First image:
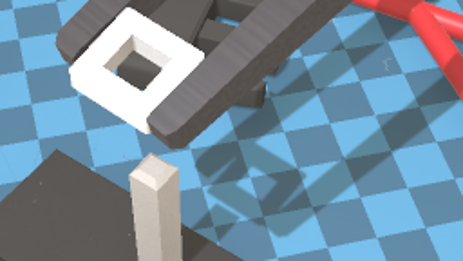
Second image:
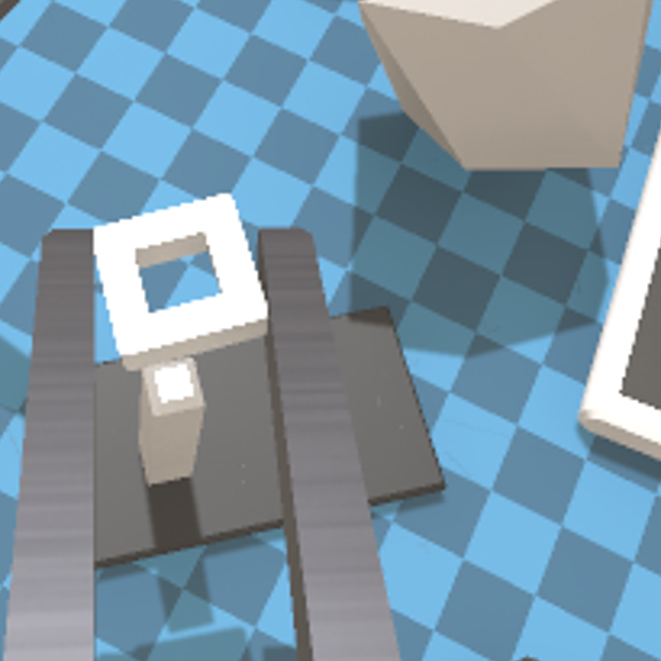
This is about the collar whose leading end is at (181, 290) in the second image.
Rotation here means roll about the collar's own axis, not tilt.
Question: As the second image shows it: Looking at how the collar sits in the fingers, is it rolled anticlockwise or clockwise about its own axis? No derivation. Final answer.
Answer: anticlockwise
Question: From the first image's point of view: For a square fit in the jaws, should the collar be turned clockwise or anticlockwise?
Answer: clockwise
